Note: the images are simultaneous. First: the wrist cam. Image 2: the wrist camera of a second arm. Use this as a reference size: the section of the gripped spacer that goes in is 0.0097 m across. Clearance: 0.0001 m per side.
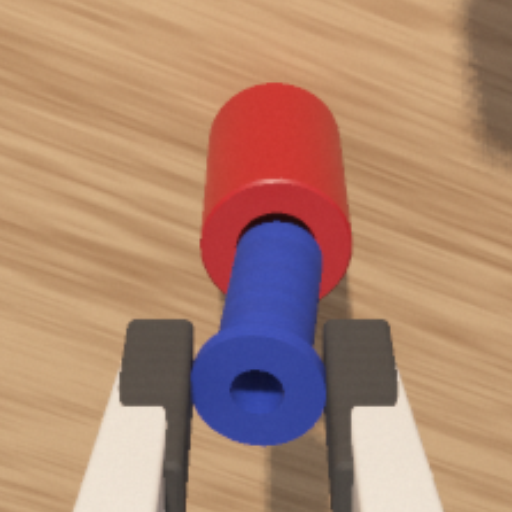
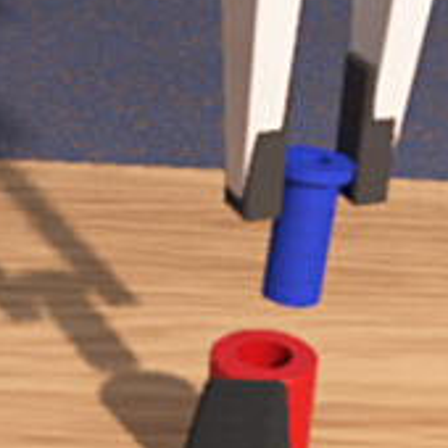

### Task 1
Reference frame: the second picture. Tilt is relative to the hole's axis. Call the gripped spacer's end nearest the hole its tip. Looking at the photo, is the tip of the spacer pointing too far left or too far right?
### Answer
It's pointing too far left.
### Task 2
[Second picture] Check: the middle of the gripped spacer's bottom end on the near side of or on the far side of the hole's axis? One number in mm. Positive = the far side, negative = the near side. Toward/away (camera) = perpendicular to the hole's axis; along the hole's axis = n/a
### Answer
-5.9
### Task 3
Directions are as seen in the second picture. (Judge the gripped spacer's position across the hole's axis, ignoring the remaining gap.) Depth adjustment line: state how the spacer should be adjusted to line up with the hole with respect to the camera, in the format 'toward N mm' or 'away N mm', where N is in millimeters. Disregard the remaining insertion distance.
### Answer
away 5.9 mm
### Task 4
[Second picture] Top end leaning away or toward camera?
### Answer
away
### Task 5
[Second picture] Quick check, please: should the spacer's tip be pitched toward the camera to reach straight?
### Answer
No
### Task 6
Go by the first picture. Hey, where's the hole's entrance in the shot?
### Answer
(276, 248)
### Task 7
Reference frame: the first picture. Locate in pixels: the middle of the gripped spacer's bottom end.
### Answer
(279, 259)
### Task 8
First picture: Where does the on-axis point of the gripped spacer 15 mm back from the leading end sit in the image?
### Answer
(265, 339)
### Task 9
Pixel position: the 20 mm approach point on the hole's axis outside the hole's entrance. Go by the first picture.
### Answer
(278, 337)
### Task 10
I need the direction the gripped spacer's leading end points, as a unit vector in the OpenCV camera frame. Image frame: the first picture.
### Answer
[0.10, -0.47, 0.88]
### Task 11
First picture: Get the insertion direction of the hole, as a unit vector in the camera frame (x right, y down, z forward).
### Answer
[0.00, -0.43, 0.90]
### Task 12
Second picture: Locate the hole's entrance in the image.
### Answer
(264, 354)
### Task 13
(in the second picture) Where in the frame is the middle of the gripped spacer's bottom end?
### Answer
(290, 295)
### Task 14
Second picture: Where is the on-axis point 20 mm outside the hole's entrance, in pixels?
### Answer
(274, 249)
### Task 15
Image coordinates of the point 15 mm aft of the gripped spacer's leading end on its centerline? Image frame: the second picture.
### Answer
(304, 209)
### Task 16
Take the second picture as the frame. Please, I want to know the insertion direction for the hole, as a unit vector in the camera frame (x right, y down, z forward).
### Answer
[-0.11, 0.88, 0.45]
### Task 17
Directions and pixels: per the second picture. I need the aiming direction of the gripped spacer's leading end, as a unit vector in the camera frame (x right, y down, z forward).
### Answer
[-0.17, 0.92, 0.36]
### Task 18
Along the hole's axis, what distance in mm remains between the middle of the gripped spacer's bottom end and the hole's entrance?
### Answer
14.8 mm
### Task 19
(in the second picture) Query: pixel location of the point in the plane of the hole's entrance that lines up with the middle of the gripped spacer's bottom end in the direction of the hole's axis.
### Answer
(282, 373)
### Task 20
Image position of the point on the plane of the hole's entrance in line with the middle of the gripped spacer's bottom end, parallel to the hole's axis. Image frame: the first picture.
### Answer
(277, 198)
